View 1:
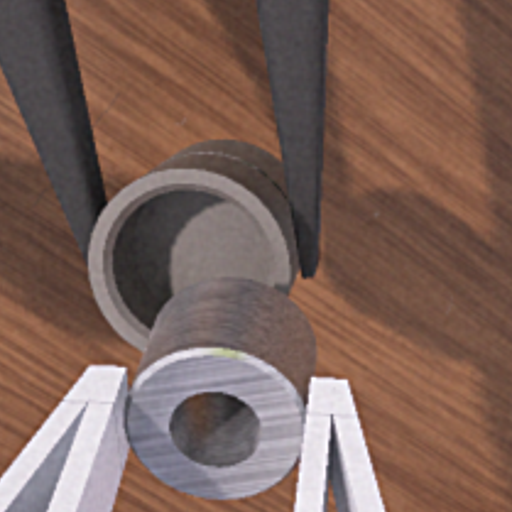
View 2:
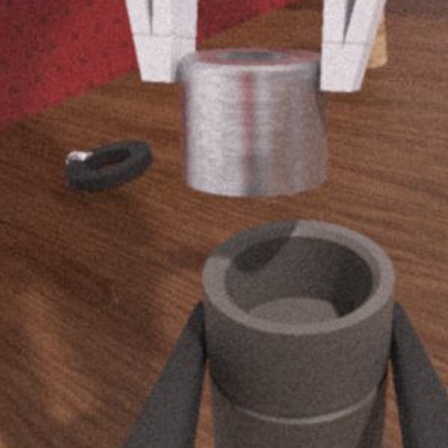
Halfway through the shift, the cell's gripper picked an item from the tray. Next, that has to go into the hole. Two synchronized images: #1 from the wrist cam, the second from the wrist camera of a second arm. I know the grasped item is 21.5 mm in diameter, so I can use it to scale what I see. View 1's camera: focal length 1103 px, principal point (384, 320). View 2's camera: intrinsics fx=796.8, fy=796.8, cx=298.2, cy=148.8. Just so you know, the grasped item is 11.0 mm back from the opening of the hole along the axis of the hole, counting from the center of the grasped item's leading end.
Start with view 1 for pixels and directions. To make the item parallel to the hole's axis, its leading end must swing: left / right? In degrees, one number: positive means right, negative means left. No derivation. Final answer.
1
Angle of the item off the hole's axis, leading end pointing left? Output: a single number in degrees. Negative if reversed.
1
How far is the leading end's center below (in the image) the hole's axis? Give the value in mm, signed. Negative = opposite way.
8
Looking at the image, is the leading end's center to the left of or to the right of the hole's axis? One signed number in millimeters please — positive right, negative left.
8
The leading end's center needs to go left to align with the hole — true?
yes
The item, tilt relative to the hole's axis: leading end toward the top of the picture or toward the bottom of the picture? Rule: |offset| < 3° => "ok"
up
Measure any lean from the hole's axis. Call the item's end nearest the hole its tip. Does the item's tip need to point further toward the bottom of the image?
Yes
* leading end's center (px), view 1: (234, 350)
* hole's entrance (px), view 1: (189, 269)
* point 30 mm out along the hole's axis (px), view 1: (135, 334)
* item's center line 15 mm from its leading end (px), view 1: (218, 416)
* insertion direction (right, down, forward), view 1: [0.03, -0.29, 0.96]
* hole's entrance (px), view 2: (298, 271)
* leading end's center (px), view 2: (254, 175)
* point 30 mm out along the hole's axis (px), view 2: (298, 79)
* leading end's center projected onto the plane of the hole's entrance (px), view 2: (256, 237)
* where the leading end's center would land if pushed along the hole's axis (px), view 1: (247, 325)
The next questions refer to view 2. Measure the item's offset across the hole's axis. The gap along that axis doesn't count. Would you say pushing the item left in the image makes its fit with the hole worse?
Yes
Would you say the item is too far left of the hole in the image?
Yes
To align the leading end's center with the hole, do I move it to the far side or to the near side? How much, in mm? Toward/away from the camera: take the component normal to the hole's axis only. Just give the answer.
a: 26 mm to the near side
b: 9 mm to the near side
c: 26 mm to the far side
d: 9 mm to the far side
b
